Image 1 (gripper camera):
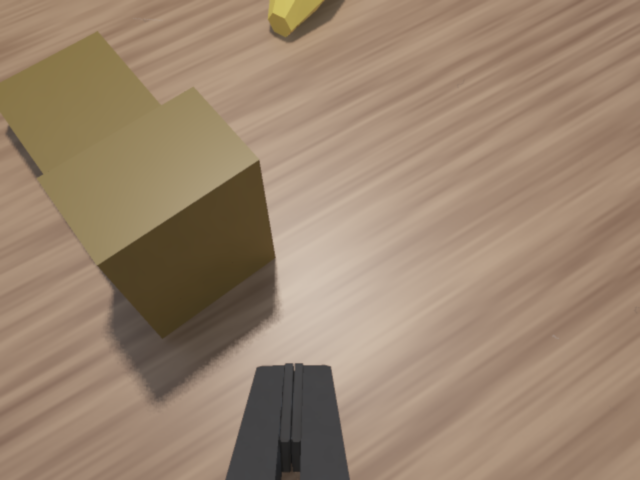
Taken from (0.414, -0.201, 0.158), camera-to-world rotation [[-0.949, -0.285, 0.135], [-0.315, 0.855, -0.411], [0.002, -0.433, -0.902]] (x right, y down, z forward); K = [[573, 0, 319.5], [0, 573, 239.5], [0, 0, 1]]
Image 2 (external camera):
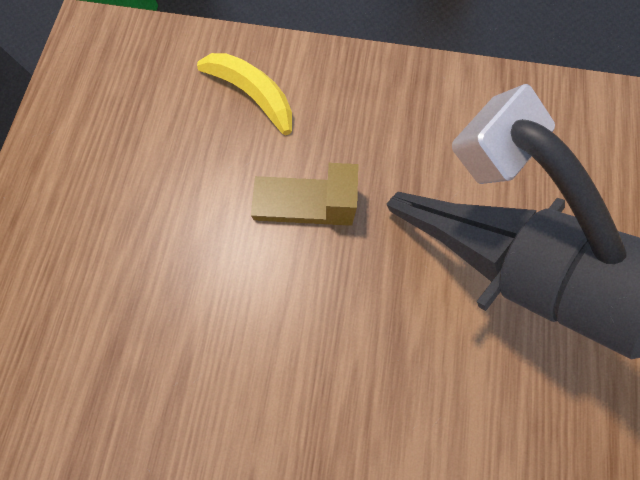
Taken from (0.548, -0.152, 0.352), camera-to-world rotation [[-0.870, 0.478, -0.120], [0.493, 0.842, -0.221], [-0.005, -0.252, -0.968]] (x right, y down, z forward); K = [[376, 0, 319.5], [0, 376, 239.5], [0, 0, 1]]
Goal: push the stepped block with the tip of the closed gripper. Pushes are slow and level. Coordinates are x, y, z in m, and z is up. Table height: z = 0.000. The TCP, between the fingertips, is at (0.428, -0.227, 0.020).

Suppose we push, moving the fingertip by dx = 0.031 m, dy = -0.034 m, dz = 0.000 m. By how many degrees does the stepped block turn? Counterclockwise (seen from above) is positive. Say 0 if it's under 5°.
6
